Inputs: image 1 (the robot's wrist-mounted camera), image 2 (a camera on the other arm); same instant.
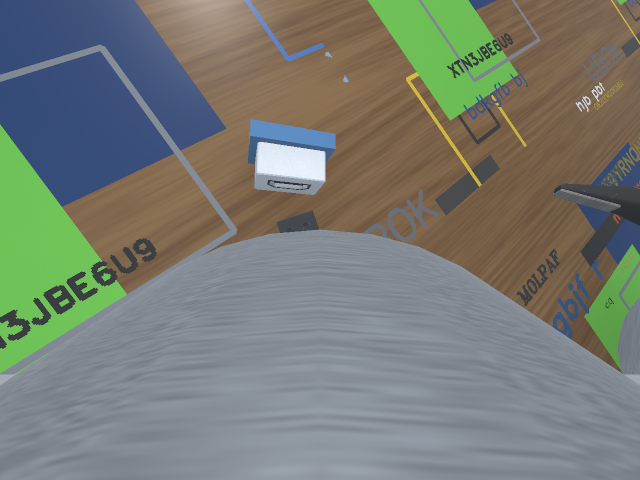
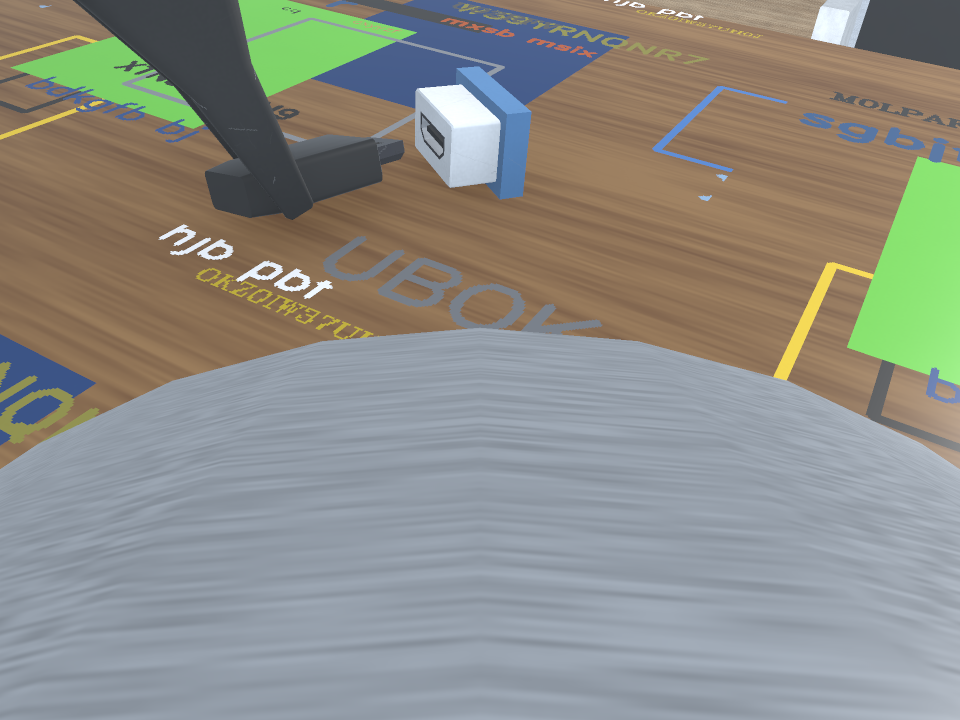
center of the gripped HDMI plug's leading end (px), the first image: (295, 217)
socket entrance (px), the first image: (288, 185)
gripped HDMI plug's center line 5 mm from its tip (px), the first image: (299, 229)
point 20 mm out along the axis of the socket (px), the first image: (287, 237)
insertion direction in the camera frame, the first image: [0.00, -0.98, 0.18]
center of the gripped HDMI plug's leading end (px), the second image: (387, 147)
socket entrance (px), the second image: (432, 137)
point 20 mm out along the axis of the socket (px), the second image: (351, 146)
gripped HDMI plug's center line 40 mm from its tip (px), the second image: (232, 192)
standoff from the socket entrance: 12.2 mm
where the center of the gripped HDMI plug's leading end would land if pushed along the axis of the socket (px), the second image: (436, 142)
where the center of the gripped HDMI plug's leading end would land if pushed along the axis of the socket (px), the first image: (295, 186)
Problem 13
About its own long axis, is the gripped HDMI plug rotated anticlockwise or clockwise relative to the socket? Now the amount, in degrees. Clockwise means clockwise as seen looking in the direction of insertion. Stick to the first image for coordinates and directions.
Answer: anticlockwise, 17°
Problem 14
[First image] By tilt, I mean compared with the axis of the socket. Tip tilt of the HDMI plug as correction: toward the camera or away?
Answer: As correction, the tip should be tilted 3° away from the camera.
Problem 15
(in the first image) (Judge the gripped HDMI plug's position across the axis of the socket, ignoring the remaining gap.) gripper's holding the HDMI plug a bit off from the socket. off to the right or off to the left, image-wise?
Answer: to the right
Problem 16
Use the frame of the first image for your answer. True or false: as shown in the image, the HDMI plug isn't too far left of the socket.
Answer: True
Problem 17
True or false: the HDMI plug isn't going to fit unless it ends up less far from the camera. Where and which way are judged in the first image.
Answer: True
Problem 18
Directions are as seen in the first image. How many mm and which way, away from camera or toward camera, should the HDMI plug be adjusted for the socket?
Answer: 0.6 mm toward the camera.
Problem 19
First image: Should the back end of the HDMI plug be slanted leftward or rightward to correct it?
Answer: It should be slanted leftward.
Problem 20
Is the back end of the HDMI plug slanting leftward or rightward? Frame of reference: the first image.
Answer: It slants rightward.
